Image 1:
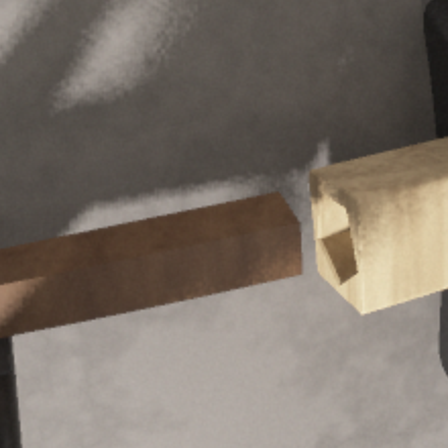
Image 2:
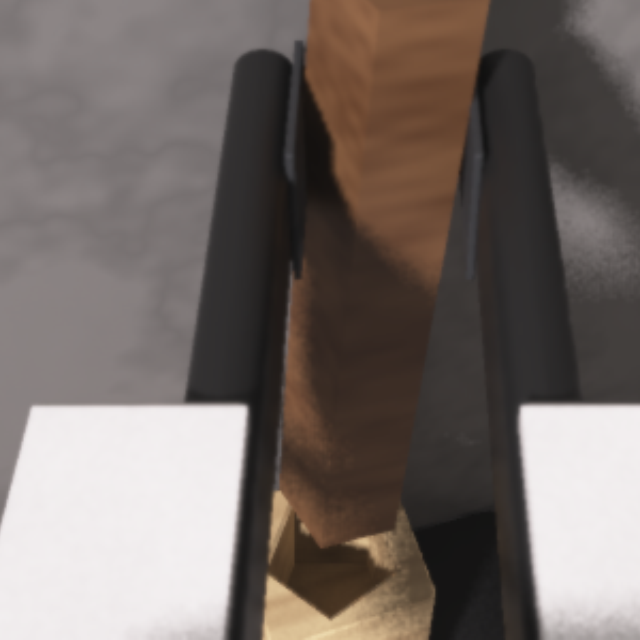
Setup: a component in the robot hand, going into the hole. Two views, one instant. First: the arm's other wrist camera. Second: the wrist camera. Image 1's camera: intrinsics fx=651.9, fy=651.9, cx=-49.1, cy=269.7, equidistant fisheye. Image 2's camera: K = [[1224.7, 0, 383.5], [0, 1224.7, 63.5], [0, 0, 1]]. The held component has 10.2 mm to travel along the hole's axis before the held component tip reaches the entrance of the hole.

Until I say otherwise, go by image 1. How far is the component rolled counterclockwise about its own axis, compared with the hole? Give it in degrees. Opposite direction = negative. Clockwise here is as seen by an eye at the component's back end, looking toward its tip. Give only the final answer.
-19
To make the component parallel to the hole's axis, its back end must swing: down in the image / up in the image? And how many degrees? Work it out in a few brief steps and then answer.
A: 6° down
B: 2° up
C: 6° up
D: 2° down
Tip at [287, 236]
50 mm back along its center line: [58, 284]
If it were straight, that would be at [60, 292]
The difference has a component of 8.1 px up in the image
At about 4.86 px/mm, that's 8.1 / 4.86 = 1.7 mm
Its back end leans asin(1.7 / 50) = 2° that way, so its tip points down in the image
So: D
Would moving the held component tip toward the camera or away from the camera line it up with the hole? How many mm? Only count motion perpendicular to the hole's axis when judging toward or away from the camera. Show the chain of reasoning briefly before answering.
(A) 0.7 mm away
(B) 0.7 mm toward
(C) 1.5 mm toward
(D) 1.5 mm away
Image 1: tip at [287, 236], hole at [335, 239]
Image 2: tip at [343, 492], hole at [332, 548]
Let g be the gap along the axis, d the offset away from image 1's camera, and s the offset downward in image 1
s ≈ -3.3 mm
In image 1 it looks 10.0 mm out along the axis: 0.93 g + 0.38 d = 10.0
In image 2 it looks 1.4 mm across the axis (right is positive): -0.68 d - 0.73 s = 1.4
Solving: g = 10.1 mm, d = 1.5 mm
So: C
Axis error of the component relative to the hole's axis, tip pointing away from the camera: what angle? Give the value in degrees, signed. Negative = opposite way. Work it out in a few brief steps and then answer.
If it were straight, the component would be seen about 72° from end-on
It's seen about 70° from end-on
Its back end leans 72 - 70 = 2° toward the camera, so its tip points away from the camera
So: 2
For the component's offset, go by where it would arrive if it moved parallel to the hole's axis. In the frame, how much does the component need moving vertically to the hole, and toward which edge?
3.3 mm, toward the bottom edge
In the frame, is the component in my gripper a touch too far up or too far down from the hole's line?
up
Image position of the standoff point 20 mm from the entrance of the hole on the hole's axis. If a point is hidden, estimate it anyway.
[250, 262]
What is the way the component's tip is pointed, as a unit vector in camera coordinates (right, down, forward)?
[0.97, -0.20, -0.17]
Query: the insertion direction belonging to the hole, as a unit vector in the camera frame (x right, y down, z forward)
[0.95, -0.23, -0.19]
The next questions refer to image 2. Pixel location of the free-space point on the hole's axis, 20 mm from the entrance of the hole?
[334, 475]
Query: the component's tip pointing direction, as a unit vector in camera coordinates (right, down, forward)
[-0.09, 0.77, 0.63]
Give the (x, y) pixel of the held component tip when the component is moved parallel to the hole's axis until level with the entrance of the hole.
[341, 528]
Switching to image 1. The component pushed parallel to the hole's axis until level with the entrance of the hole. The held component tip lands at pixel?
[329, 225]
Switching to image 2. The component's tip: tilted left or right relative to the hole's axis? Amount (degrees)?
3° left
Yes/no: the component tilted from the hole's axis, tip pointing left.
yes
